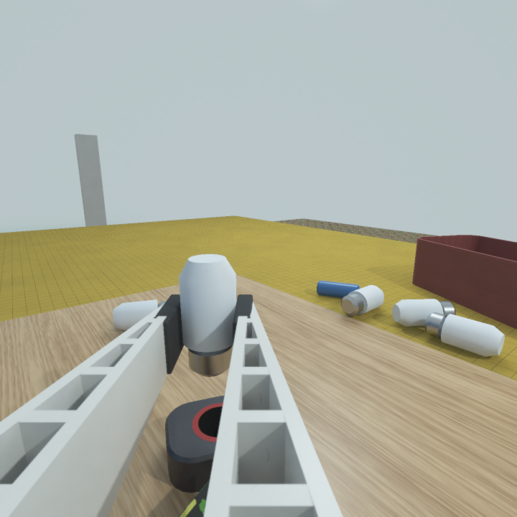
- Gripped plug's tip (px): (211, 367)
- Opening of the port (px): (219, 421)
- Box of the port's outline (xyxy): [198, 406, 240, 437]
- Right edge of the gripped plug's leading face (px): (226, 366)
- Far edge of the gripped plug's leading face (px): (211, 359)
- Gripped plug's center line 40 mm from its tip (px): (207, 279)
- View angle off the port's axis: 50°
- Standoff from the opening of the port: 27.6 mm
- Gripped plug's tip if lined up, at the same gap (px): (217, 366)
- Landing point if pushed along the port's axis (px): (213, 422)

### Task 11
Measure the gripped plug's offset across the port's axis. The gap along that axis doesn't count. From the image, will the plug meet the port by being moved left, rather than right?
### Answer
No

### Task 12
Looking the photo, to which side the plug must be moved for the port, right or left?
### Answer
Right

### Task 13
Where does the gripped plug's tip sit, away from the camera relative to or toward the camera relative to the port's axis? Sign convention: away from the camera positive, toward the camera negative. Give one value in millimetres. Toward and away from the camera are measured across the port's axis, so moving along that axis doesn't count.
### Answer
-0.4

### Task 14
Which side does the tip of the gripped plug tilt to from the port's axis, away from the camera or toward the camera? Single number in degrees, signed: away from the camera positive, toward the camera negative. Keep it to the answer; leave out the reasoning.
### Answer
0
